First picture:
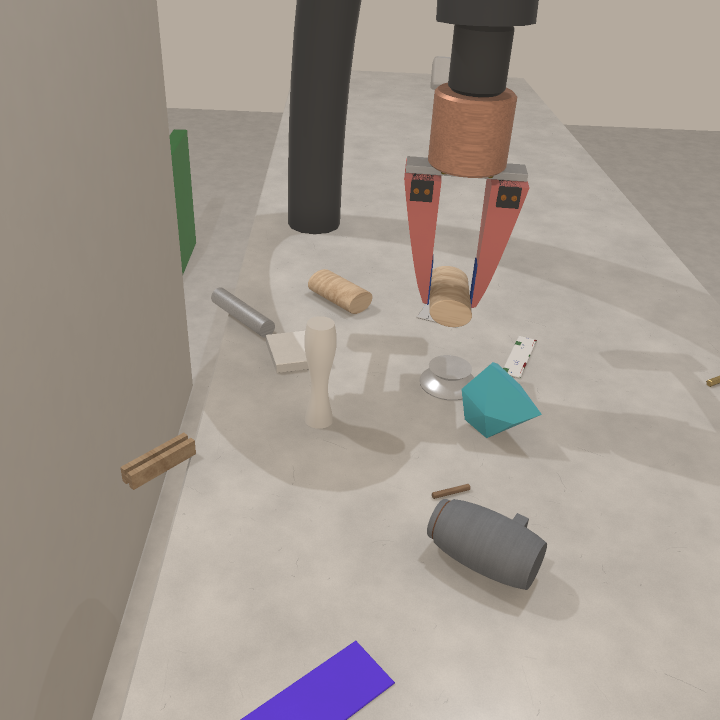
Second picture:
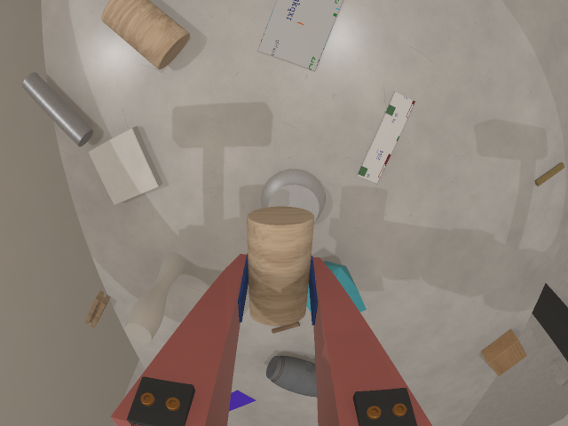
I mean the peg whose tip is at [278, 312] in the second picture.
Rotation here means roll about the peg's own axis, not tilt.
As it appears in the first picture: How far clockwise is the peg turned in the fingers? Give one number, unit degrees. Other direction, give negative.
9
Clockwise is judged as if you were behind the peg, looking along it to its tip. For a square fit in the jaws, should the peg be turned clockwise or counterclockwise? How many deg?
clockwise, 9°
